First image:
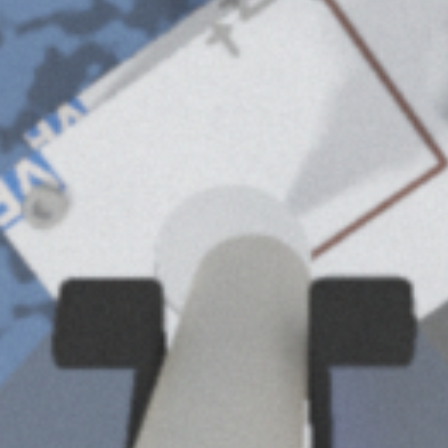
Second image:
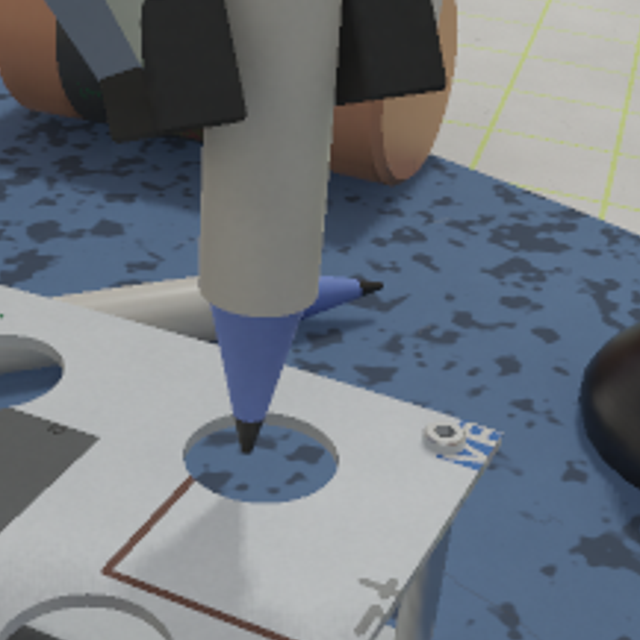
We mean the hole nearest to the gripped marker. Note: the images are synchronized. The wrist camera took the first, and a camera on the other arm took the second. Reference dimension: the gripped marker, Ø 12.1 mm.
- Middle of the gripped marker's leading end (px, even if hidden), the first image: (262, 244)
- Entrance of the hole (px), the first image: (232, 261)
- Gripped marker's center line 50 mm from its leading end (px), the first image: (233, 389)
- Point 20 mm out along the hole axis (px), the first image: (226, 311)
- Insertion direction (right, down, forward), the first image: [0.00, -0.18, 0.98]
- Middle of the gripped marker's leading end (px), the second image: (246, 451)
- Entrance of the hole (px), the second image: (261, 455)
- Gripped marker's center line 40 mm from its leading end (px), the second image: (268, 106)
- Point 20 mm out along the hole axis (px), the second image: (266, 301)
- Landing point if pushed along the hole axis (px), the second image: (245, 476)
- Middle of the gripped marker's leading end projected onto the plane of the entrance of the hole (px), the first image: (262, 236)
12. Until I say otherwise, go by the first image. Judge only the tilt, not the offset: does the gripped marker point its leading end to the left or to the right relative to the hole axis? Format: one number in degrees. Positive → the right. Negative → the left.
2
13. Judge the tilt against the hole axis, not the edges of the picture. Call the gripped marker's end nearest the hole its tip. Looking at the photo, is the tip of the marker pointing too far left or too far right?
It's pointing too far right.
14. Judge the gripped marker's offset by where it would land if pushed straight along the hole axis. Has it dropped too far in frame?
No
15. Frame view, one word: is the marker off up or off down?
up
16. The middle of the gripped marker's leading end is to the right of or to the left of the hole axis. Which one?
Right
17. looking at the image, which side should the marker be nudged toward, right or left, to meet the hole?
left
